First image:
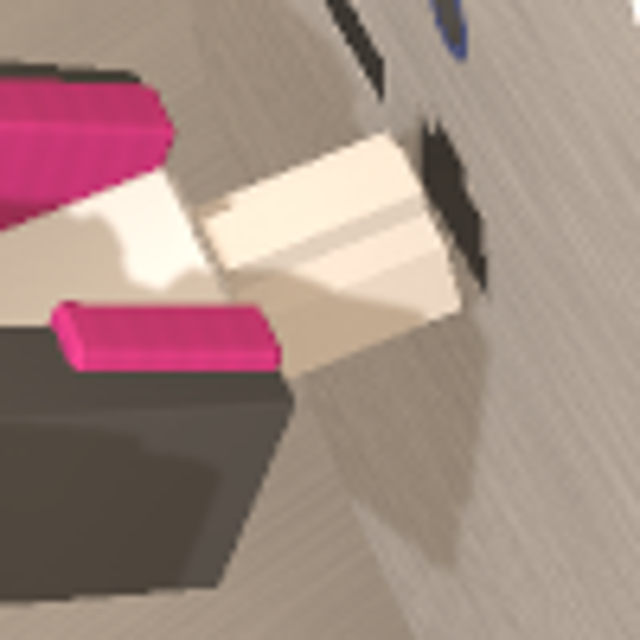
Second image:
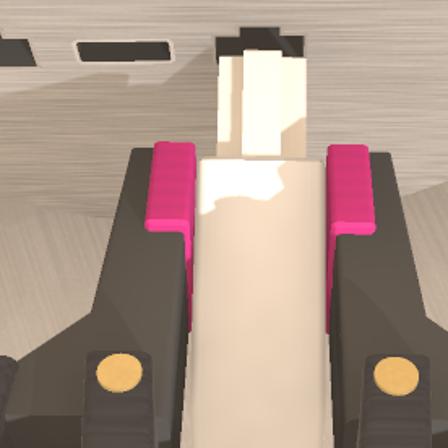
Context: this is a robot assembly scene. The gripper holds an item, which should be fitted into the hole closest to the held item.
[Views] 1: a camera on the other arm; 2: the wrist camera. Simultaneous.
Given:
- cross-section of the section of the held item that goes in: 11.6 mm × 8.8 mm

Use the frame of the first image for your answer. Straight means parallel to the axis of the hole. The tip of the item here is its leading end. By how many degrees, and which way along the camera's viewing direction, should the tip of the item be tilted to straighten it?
8° away from the camera
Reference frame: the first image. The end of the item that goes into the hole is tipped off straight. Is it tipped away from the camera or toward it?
toward
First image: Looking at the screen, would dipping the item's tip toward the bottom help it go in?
Yes
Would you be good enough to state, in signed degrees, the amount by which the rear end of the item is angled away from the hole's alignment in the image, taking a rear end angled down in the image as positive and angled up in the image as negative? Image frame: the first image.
+5°
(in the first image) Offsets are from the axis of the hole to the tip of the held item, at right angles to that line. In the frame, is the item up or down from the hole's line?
It's down from the line in the frame.
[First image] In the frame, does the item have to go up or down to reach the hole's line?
It has to go up in the frame.
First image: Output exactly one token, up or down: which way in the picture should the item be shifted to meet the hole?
up
